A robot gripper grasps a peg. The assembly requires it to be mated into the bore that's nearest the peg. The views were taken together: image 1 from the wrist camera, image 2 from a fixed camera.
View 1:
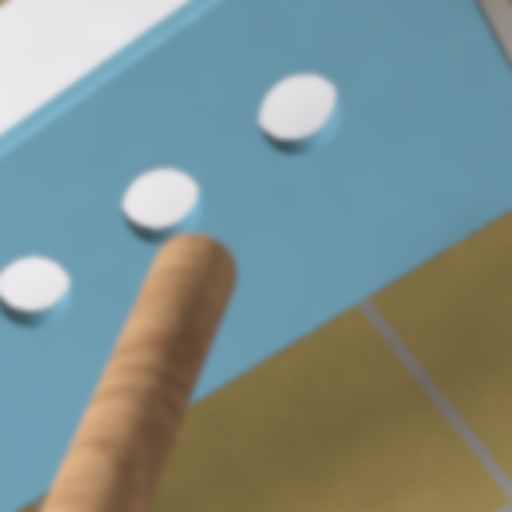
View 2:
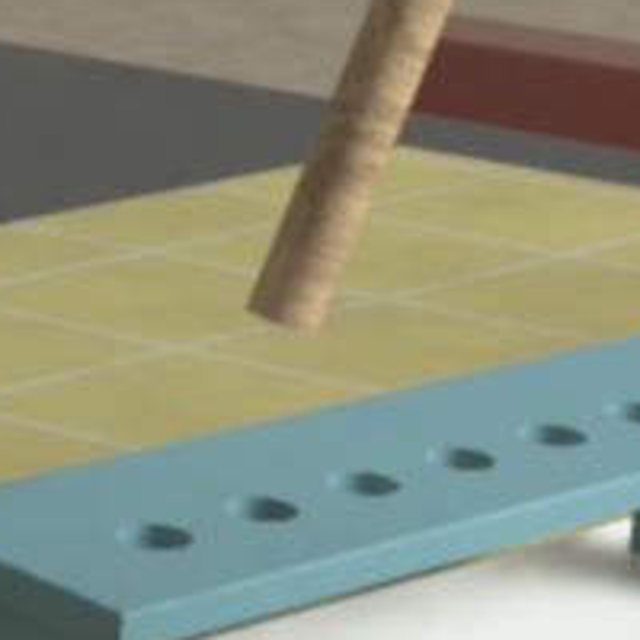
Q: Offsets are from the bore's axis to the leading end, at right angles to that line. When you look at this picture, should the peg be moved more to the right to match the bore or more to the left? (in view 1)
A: left
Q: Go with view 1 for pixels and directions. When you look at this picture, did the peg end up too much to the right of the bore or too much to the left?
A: right
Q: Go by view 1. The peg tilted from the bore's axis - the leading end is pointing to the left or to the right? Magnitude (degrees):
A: right, 19.3°
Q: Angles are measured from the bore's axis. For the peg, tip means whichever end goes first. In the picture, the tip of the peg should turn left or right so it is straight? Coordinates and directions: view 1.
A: left
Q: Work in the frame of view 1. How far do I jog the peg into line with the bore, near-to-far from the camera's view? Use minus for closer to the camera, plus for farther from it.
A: +2.9 mm
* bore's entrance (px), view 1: (162, 207)
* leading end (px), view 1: (196, 271)
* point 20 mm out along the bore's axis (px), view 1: (184, 318)
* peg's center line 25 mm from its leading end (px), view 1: (113, 467)
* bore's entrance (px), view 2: (262, 509)
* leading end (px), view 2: (279, 322)
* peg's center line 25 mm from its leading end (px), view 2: (388, 57)
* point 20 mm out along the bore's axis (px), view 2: (283, 295)
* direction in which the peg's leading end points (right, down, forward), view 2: [-0.38, 0.92, 0.09]
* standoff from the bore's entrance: 0.0185 m
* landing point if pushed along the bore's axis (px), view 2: (259, 521)
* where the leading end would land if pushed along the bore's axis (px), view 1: (174, 171)
